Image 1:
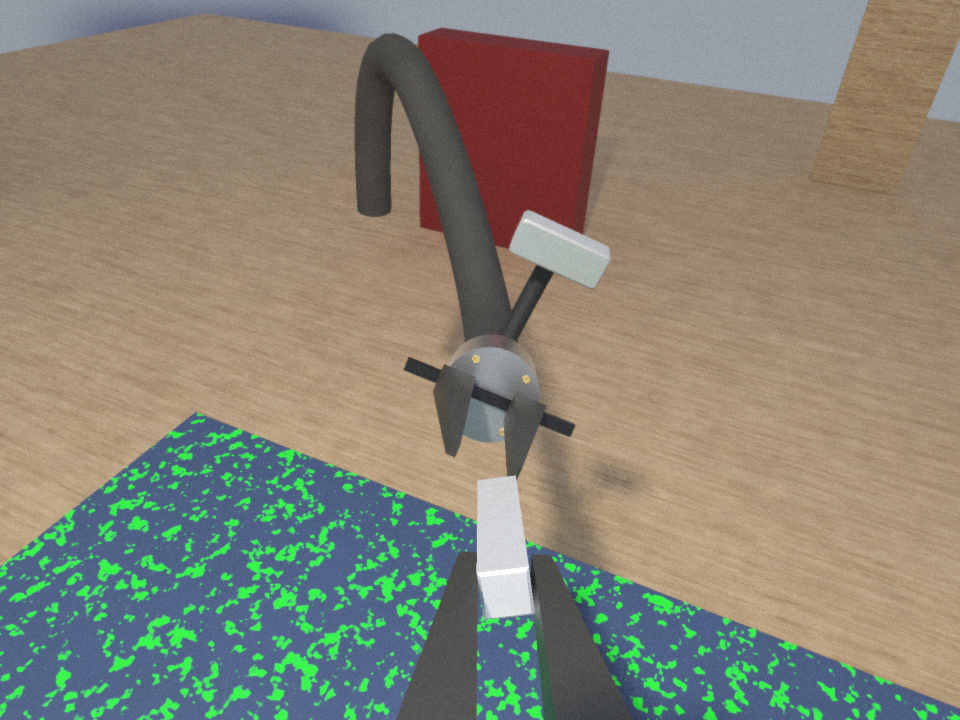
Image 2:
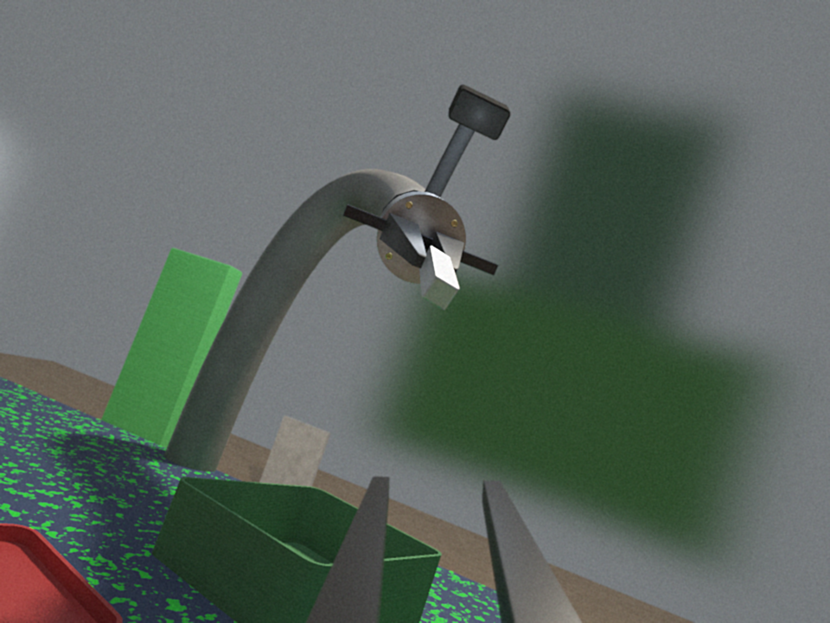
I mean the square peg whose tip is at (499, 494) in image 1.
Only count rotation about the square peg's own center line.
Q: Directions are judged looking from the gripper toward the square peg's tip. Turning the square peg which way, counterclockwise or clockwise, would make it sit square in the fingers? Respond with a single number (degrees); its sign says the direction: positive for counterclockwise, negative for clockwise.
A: -10
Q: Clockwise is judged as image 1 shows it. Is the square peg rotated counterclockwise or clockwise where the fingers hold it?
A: Counterclockwise
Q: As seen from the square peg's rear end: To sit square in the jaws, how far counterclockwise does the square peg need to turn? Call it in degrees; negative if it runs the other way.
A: -10
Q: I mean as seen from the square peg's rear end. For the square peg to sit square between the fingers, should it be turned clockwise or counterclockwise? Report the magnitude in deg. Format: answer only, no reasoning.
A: Clockwise, 10°
